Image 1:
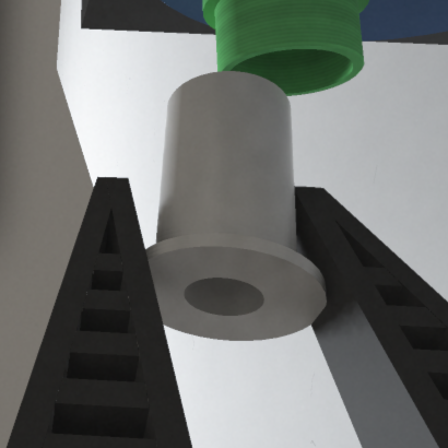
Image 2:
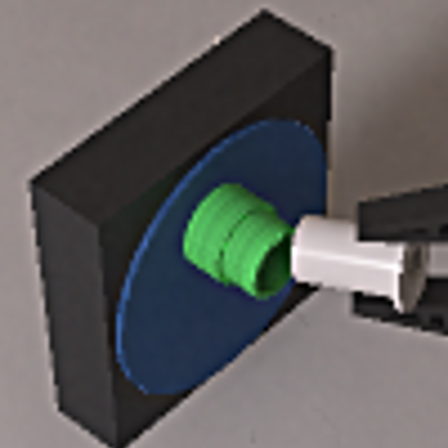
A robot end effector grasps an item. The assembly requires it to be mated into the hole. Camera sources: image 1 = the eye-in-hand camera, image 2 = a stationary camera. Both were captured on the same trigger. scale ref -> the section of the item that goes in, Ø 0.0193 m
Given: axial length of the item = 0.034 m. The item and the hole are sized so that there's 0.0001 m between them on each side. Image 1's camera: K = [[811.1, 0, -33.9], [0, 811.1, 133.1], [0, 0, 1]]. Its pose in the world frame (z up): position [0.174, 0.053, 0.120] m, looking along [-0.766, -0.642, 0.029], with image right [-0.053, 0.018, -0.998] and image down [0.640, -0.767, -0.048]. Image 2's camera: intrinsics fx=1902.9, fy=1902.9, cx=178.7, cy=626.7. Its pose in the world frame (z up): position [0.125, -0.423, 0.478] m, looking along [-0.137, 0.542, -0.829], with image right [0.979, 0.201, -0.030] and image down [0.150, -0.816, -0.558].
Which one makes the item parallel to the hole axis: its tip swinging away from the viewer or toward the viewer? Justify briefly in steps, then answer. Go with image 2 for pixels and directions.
If it were straight, the item would be seen about 63° from end-on
It's seen about 69° from end-on
Its back end leans 69 - 63 = 6° away from the viewer, so its tip points toward the viewer
Final answer: away

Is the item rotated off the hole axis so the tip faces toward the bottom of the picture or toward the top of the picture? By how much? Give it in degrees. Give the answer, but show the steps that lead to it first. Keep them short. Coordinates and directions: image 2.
Tip at (303, 248)
30 mm back along its center line: (401, 264)
If it were straight, that would be at (383, 298)
The difference has a component of 39.3 px toward the top of the picture
At about 3.61 px/mm, that's 39.3 / 3.61 = 10.9 mm
Its back end leans asin(10.9 / 30) = 21° that way, so its tip points toward the bottom of the picture
Final answer: 21° down

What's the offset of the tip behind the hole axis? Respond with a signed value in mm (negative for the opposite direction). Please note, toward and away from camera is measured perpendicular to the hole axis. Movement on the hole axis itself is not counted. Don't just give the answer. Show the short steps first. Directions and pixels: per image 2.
Image 2: tip at (303, 248), hole at (278, 265)
Image 1: tip at (227, 112), hole at (288, 73)
Let g be the gap along the axis, d the offset away from image 2's camera, and s the offset downward in image 2
s ≈ -8.0 mm
In image 2 it looks 3.6 mm out along the axis: 0.89 g + 0.46 d = 3.6
In image 1 it looks -9.7 mm across the axis (right is positive): 0.96 d + 0.27 s = -9.7
Solving: g = 8.1 mm, d = -7.9 mm
Final answer: -7.9
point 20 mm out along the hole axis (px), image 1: (297, 188)
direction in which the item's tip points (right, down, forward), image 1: [0.21, -0.77, 0.60]
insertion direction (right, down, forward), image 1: [0.05, -0.95, 0.31]
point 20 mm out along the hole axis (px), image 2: (330, 298)
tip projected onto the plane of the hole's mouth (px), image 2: (282, 234)
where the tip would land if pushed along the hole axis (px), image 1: (225, 66)

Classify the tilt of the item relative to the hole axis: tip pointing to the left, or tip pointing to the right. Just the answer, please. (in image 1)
right

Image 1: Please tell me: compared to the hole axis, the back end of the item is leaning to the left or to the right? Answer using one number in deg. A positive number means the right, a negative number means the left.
-2

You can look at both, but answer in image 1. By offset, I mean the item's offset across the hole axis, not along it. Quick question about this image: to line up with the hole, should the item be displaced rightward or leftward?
It should be displaced rightward.

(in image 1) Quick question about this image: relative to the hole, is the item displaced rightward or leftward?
It's displaced leftward.

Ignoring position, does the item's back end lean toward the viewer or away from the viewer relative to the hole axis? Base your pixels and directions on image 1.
toward
